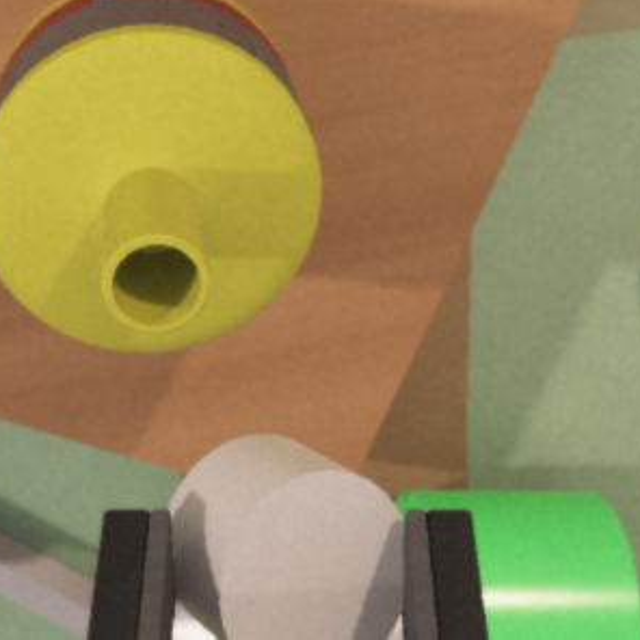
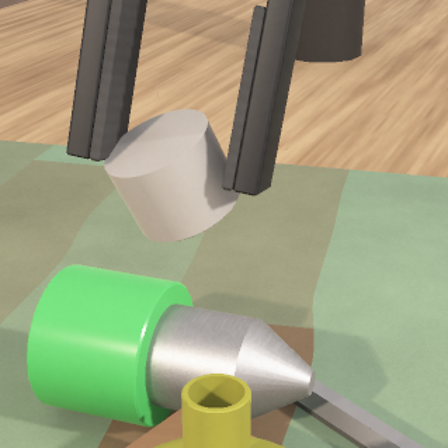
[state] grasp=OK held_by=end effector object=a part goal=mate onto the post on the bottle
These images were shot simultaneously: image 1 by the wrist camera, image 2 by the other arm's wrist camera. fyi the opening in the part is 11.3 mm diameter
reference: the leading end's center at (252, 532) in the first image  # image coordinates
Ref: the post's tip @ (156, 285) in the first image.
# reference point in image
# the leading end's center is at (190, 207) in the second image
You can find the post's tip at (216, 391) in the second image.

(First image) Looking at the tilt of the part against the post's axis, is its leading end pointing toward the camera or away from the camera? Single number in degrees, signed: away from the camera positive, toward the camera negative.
15
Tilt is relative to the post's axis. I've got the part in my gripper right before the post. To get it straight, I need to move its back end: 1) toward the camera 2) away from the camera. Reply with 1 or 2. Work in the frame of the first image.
2
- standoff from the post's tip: 0.0247 m
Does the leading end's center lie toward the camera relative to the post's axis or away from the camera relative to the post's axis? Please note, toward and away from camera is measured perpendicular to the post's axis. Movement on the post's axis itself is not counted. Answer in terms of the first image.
away
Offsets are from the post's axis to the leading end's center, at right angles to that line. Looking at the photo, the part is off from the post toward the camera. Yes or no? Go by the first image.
No
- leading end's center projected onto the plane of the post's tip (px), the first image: (229, 380)
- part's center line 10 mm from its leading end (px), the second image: (161, 153)
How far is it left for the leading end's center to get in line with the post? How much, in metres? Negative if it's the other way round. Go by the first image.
0.0060
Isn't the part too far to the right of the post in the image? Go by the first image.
Yes
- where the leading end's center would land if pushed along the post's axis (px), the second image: (193, 349)
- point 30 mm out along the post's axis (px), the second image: (215, 206)
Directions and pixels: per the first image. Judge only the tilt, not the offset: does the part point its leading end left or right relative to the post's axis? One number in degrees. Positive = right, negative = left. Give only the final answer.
-21
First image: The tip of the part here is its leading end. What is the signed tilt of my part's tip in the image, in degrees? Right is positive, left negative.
-21°
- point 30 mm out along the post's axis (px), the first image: (167, 459)
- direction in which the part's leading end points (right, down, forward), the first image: [-0.44, 0.01, 0.90]
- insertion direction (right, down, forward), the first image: [-0.12, -0.28, 0.95]
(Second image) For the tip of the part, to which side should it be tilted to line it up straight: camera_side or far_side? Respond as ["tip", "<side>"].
["tip", "camera_side"]
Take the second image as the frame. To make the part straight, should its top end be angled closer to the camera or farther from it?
It should be angled farther from the camera.
